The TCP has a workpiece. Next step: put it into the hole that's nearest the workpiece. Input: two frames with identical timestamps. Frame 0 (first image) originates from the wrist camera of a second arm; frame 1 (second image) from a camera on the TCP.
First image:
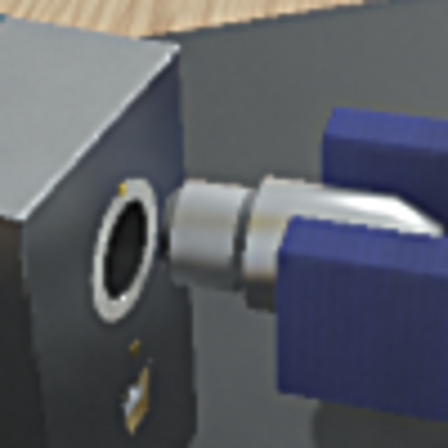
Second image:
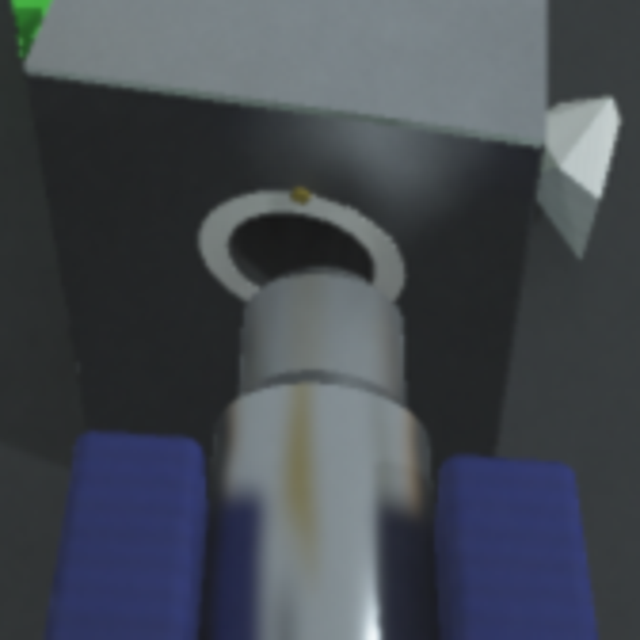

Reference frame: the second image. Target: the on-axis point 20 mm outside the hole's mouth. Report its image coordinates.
(267, 449)
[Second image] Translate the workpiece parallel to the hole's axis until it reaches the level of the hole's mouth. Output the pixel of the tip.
(330, 246)
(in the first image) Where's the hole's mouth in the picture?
(125, 249)
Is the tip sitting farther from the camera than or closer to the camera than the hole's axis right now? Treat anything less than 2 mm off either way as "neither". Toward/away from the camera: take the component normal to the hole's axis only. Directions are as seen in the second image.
Closer
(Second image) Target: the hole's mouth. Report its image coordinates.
(300, 259)
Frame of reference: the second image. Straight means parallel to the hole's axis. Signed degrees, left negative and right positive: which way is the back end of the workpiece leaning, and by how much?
+7°
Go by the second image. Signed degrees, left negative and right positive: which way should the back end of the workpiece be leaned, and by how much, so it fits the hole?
-7°
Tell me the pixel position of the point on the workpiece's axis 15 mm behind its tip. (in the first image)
(266, 244)
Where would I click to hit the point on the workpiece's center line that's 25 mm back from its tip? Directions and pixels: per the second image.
(319, 575)
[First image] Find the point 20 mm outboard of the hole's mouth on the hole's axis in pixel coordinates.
(248, 278)
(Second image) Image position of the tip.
(322, 299)
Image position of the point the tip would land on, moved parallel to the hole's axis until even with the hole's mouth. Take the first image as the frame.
(133, 221)
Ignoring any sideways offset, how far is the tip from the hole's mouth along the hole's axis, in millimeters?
6 mm
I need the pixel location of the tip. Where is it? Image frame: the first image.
(169, 229)
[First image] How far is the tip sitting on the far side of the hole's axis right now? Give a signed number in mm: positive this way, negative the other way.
1
